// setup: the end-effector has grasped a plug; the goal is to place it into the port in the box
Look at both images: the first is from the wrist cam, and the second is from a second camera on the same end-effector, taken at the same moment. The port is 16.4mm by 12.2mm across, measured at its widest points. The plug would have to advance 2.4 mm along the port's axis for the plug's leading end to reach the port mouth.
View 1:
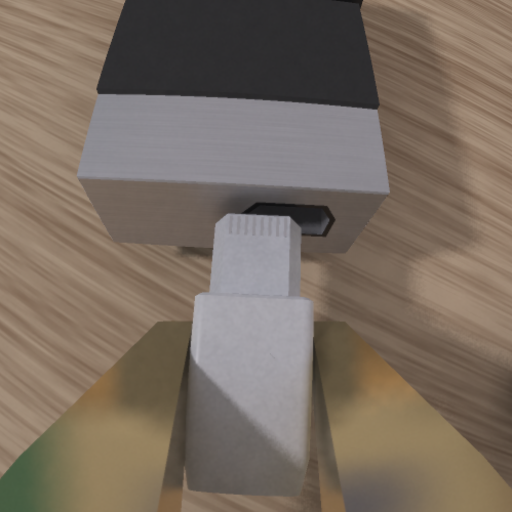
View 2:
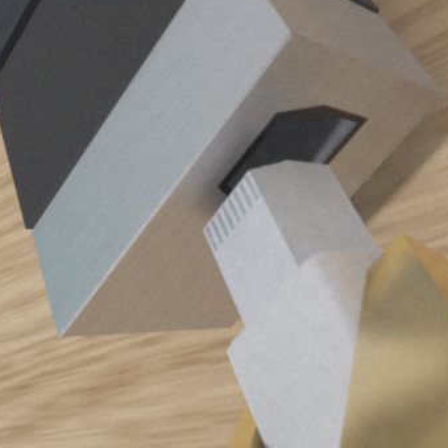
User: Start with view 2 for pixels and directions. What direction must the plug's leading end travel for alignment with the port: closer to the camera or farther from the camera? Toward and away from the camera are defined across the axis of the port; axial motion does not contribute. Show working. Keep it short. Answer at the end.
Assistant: View 2: tip at (260,201), port at (288,159)
View 1: tip at (258,227), port at (286,220)
Let g be the gap along the axis, d the offset away from view 2's camera, and s the offset to the right in view 2
s ≈ -5.6 mm
In view 2 it looks 2.9 mm out along the axis: 0.82 g + 0.57 d + 0.02 s = 2.9
In view 1 it looks -5.4 mm across the axis (right is positive): -0.68 d + 0.73 s = -5.4
Solving: g = 2.3 mm, d = 1.9 mm
Final answer: closer
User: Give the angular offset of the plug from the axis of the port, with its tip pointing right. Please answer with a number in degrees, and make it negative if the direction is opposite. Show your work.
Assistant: Tip at (260,201)
20 mm back along its center line: (330,338)
If it were straight, that would be at (331,336)
The difference has a component of 1.8 px left
At about 9.1 px/mm, that's 1.8 / 9.1 = 0.2 mm
Its tail end leans asin(0.2 / 20) = 1° that way, so its tip points right
Final answer: 1
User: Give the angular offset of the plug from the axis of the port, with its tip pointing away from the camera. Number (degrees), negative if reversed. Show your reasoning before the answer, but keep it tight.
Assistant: If it were straight, the plug would be seen about 57° from end-on
It's seen about 59° from end-on
Its tail end leans 59 - 57 = 2° farther from the camera, so its tip points closer to the camera
Final answer: -2
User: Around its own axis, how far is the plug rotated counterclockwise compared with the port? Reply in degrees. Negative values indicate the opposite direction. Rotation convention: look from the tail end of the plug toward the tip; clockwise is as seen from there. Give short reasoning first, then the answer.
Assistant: Across its tip, its midline runs from (229,240) to (294,159)
Matched to the port, that would run from (226,240) to (297,160)
So it's rolled about 4° counterclockwise
Final answer: 4
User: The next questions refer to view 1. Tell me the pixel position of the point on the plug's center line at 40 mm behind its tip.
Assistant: (246,448)
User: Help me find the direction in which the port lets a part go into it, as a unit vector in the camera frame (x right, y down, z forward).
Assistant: [0.03, -0.89, 0.45]
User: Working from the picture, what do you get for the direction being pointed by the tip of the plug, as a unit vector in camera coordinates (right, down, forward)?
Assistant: [0.05, -0.90, 0.43]
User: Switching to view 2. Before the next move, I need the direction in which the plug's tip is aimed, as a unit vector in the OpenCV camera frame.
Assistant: [-0.45, -0.71, 0.54]
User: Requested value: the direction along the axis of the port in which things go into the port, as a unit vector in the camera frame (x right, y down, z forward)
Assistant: [-0.45, -0.69, 0.56]
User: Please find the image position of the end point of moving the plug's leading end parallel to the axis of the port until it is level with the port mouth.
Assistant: (253,187)
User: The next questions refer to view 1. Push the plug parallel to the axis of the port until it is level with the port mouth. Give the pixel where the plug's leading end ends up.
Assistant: (258,215)
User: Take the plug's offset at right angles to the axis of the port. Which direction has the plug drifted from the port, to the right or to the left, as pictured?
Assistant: It has drifted to the left.
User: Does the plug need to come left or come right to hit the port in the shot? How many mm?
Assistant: Right, 5.4 mm
